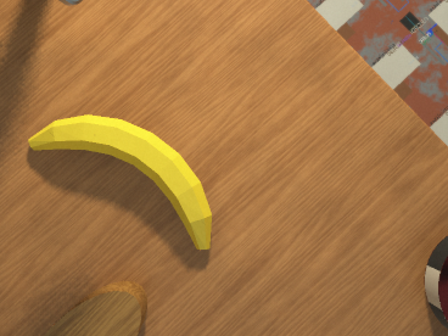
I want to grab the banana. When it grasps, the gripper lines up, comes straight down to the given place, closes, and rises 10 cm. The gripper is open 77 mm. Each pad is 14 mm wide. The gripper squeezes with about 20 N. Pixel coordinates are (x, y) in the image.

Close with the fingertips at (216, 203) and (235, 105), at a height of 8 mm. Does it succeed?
No.
